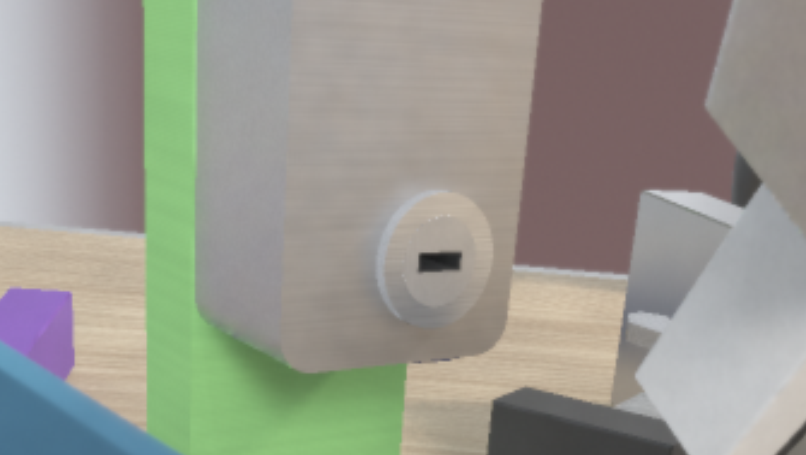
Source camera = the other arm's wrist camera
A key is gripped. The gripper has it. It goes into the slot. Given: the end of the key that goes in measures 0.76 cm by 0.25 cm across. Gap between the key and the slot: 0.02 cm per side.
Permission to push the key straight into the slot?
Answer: Not yet. Turn the key 2.9° clockwise, as seen from its tail end. Shift the key 0.8 mm down in the image. Then push it straight in.
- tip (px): (633, 322)
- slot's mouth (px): (439, 261)
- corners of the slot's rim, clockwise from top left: (419, 253), (462, 250), (460, 270), (417, 272)
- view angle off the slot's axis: 38.3°
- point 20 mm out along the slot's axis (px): (522, 290)
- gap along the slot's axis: 42.5 mm
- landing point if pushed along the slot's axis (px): (440, 256)
